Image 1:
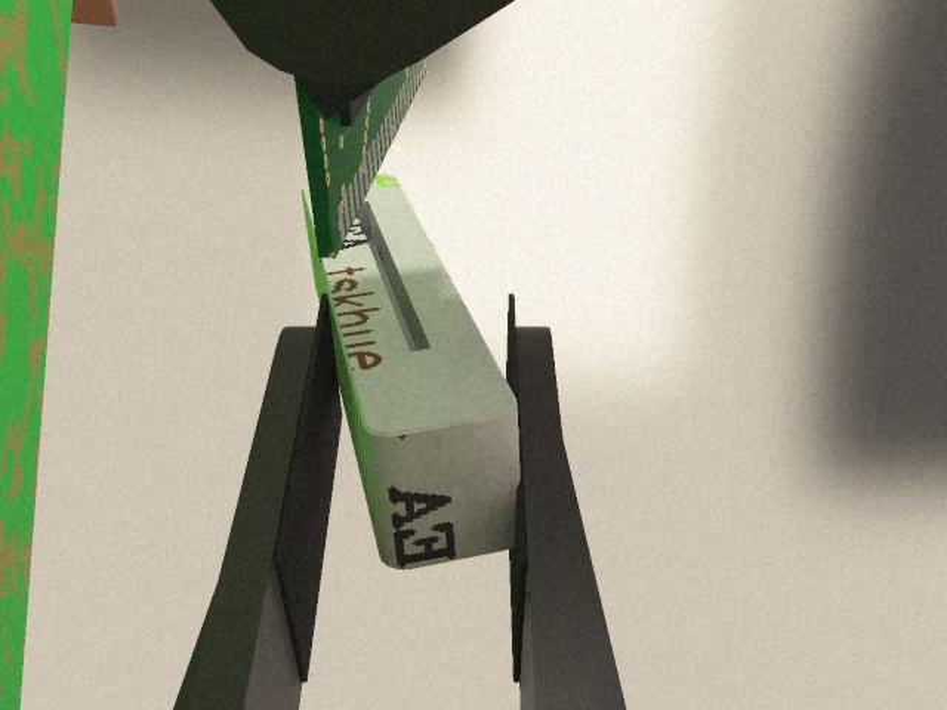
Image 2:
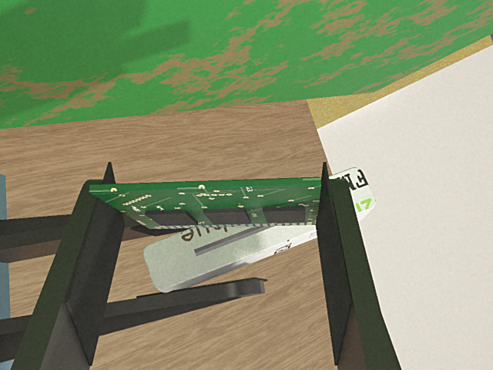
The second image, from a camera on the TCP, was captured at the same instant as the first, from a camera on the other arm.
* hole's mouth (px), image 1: [385, 264]
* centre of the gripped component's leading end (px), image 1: [381, 150]
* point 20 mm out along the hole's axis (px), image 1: [368, 105]
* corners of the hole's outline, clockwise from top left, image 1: [352, 203], [368, 201], [431, 348], [410, 351]
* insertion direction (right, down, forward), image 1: [0.06, 0.88, 0.48]
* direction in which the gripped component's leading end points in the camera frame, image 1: [0.03, 0.82, 0.58]
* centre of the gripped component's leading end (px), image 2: [231, 224]
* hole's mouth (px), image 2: [266, 225]
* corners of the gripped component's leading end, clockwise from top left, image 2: [151, 223], [314, 219], [315, 225], [151, 229]
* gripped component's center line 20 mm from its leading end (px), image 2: [220, 209]
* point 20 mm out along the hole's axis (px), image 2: [269, 209]
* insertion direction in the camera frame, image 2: [0.00, 0.29, 0.96]
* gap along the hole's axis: 17.9 mm
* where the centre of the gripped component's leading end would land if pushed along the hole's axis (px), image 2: [233, 237]
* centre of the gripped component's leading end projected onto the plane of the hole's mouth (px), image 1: [397, 300]
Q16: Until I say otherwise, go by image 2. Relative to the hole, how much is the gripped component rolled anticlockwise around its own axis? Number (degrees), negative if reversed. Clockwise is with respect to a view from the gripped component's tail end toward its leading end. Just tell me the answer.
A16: -21
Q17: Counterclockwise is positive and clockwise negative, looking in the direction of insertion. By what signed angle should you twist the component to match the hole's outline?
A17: +21°
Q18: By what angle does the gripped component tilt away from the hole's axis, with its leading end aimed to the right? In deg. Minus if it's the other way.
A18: +6
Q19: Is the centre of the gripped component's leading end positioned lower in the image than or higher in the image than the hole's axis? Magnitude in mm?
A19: lower, 3.7 mm
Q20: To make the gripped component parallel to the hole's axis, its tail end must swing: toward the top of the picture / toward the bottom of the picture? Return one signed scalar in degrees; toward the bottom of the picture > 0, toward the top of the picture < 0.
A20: -3
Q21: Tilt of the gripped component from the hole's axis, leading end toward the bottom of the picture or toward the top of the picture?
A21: up
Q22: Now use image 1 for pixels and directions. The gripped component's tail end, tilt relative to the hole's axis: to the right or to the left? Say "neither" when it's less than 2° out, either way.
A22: neither
